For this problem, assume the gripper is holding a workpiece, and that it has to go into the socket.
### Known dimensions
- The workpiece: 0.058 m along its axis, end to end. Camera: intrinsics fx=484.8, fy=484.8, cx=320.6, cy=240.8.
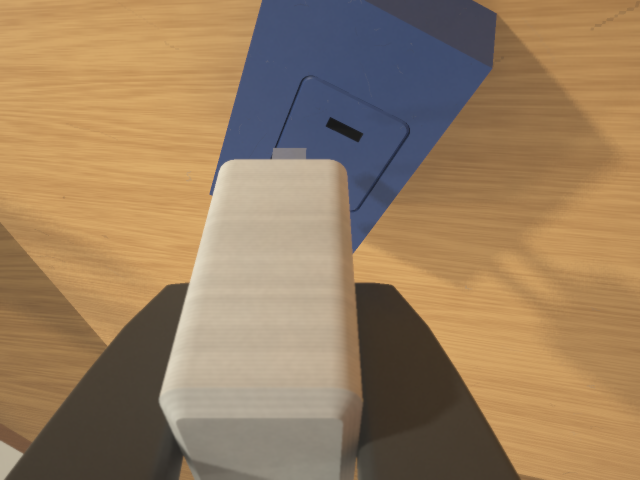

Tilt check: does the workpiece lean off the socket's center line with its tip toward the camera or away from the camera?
away
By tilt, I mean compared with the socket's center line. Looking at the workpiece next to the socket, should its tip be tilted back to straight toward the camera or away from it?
Its tip should be tilted back toward the camera.
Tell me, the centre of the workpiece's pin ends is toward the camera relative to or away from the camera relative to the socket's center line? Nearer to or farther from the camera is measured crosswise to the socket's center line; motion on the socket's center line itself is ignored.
away
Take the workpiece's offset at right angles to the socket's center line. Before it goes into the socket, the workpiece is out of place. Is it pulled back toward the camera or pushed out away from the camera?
Pushed out
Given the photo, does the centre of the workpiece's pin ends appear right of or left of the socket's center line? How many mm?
left, 6 mm
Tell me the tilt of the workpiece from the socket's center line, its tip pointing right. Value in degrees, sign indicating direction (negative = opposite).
-13
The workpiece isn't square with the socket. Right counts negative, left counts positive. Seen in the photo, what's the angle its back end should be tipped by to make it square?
13°
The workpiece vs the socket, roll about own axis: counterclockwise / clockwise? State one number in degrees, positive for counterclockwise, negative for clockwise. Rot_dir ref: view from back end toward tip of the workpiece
22
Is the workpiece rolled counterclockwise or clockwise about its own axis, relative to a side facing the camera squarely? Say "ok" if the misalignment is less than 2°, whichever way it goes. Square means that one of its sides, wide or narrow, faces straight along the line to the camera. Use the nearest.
counterclockwise
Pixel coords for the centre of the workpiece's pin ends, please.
(291, 177)
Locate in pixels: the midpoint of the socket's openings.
(332, 151)
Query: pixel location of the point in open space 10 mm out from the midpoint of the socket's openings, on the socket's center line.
(320, 183)
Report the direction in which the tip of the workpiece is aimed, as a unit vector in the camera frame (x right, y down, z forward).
[0.00, -0.69, 0.73]
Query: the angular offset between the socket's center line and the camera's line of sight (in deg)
40°
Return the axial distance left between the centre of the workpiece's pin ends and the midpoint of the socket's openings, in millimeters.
9 mm
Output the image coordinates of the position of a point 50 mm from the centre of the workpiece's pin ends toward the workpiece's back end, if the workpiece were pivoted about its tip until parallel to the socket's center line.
(179, 413)
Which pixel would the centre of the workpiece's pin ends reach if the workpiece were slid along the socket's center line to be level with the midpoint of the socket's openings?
(303, 151)
